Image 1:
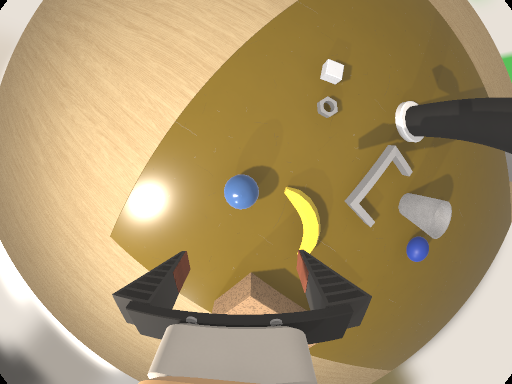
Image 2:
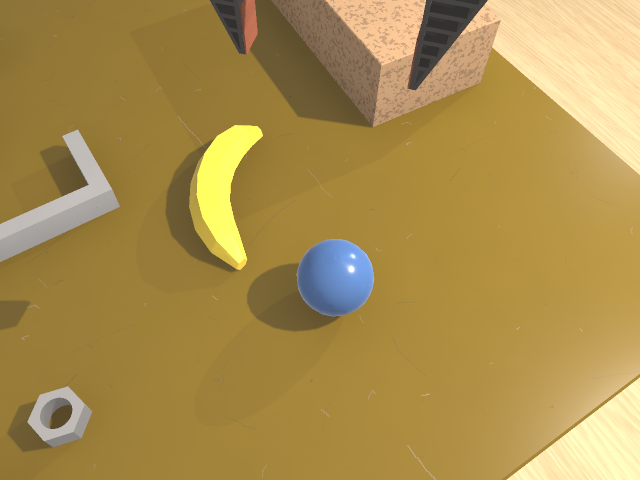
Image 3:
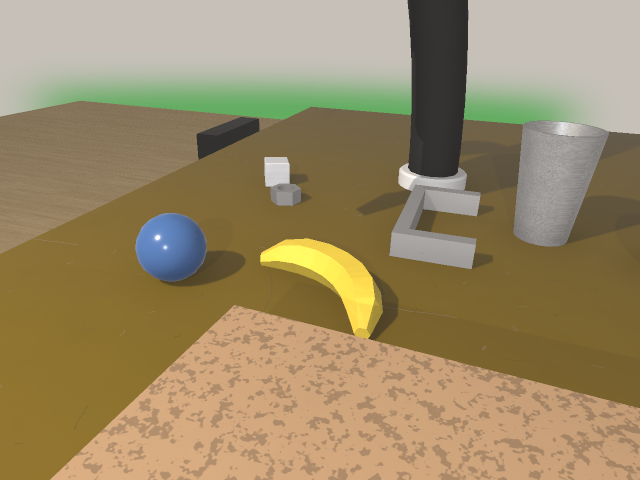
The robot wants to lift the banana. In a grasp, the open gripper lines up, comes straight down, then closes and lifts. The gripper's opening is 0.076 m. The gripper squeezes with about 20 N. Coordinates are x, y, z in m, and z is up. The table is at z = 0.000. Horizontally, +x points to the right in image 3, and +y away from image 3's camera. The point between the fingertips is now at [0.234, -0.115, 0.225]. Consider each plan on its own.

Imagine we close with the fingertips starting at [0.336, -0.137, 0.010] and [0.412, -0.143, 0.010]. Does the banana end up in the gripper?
Yes.

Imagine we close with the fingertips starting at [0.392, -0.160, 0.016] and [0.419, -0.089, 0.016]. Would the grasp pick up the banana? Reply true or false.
false

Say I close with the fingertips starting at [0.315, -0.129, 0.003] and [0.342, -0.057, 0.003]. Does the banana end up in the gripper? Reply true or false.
true
